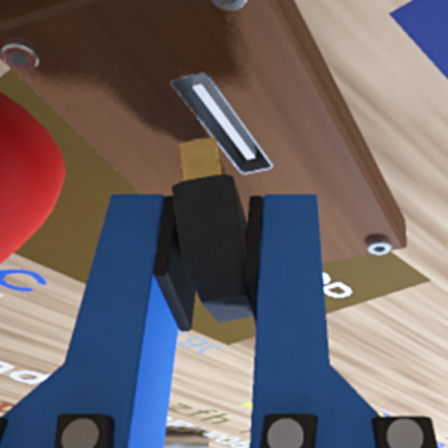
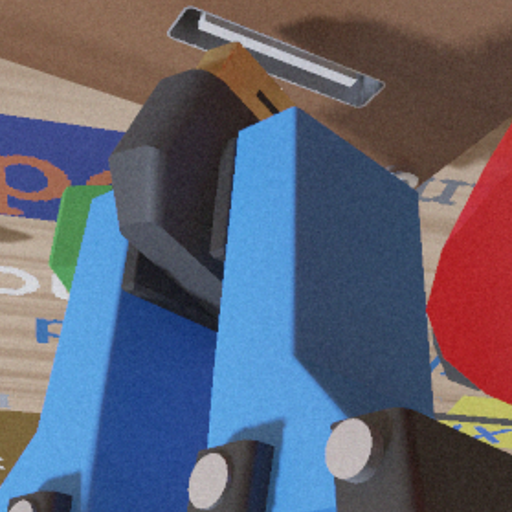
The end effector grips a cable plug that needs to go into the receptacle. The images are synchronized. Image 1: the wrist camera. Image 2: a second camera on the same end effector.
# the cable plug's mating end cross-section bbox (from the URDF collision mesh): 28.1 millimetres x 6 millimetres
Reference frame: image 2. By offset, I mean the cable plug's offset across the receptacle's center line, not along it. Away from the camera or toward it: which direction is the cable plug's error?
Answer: Toward the camera.

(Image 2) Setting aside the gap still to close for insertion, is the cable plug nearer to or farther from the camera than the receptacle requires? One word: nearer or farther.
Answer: nearer

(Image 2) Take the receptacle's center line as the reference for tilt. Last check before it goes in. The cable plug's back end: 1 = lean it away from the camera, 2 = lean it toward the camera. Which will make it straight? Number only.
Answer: 1

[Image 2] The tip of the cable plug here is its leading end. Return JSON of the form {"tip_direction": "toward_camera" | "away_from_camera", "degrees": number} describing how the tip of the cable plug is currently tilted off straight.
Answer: {"tip_direction": "away_from_camera", "degrees": 3}

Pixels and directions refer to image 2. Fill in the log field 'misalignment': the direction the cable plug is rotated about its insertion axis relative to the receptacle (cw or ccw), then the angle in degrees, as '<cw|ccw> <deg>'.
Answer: cw 20

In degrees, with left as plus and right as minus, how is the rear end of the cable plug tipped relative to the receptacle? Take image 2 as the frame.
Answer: +20°

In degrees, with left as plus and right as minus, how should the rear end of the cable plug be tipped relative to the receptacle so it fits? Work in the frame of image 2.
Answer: -20°

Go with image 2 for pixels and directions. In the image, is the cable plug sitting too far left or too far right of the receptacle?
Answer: Right

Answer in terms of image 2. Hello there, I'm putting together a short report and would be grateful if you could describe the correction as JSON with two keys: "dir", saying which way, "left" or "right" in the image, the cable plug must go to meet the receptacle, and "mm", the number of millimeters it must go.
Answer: {"dir": "left", "mm": 2}

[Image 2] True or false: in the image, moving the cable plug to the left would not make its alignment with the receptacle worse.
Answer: True
